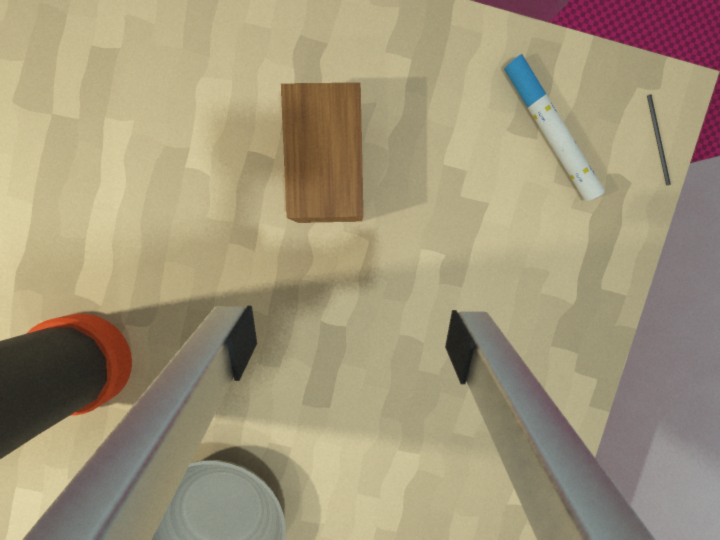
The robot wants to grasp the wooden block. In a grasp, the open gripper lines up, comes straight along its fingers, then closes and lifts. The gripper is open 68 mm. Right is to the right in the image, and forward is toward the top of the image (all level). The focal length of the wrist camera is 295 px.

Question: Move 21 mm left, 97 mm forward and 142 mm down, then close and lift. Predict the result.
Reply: It's held firmly, and lifts cleanly.

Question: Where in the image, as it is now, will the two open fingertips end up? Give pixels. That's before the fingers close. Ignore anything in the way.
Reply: (284, 159) and (368, 161)
